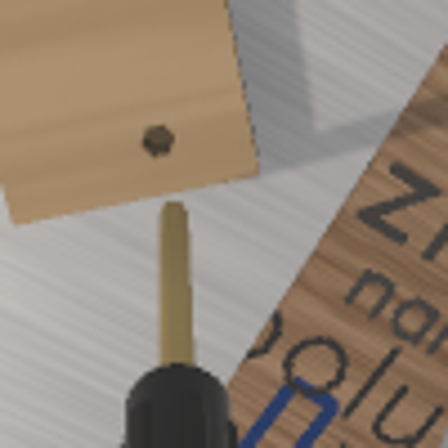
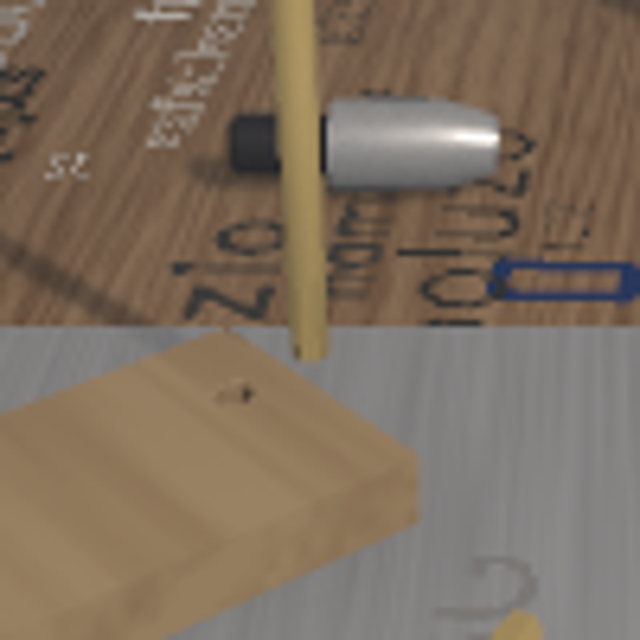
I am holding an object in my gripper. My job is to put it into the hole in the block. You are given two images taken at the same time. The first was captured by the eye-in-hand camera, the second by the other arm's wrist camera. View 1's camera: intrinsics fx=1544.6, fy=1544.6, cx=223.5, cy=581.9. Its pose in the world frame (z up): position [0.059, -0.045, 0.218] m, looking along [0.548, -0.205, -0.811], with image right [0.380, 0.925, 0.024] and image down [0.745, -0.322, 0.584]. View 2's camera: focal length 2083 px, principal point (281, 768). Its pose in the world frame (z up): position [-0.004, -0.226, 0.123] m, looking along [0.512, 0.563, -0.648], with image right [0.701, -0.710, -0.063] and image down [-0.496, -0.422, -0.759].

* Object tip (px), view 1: (173, 212)
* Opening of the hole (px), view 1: (159, 141)
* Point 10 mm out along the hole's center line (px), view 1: (158, 168)
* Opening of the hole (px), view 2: (232, 392)
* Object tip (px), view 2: (310, 355)
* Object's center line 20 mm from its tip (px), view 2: (301, 183)
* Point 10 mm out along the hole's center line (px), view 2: (225, 309)
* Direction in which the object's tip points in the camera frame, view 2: [0.05, 0.77, 0.64]
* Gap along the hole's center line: 1 mm
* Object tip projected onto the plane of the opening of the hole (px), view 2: (310, 362)
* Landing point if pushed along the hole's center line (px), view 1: (173, 210)
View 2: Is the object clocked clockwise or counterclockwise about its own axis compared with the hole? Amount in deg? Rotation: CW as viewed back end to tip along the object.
Hard to tell from this view: somewhere between 35 degrees clockwise and 0 degrees. A closer look or another angle would help.
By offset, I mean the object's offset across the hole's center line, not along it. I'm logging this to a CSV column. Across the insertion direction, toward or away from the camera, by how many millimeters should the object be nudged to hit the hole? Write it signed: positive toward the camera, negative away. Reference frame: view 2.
5
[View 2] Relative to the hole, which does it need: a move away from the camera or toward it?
toward
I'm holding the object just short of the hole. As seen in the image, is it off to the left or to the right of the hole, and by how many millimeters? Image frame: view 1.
To the right, 2 mm
